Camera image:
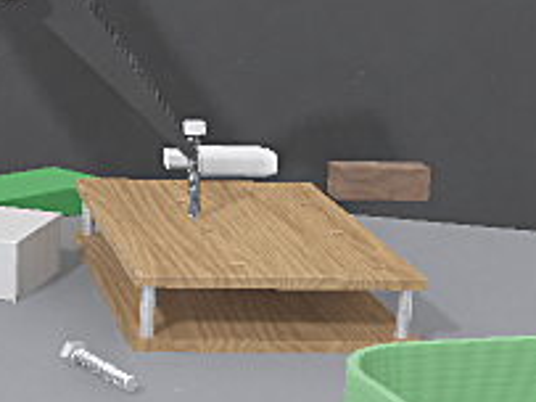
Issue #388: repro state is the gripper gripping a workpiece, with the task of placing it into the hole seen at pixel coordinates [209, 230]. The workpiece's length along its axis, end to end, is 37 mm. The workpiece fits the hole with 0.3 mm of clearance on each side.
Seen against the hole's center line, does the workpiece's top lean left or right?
Left

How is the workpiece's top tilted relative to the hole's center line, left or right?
Left

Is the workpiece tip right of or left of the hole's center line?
Left

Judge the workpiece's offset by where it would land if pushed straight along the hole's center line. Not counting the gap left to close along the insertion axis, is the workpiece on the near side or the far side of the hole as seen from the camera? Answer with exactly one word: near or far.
far

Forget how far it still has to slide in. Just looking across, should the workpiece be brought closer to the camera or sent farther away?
closer

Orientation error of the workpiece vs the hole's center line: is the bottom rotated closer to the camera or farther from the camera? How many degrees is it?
Hard to tell from this view: probably between 20 degrees closer and 9 degrees farther. I'd look again from closer, or from another side.

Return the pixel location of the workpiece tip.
[194, 216]

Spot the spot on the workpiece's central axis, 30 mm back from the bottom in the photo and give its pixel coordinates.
[193, 138]

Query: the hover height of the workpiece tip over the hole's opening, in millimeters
0.9 mm

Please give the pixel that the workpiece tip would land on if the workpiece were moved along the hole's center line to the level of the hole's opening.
[194, 218]
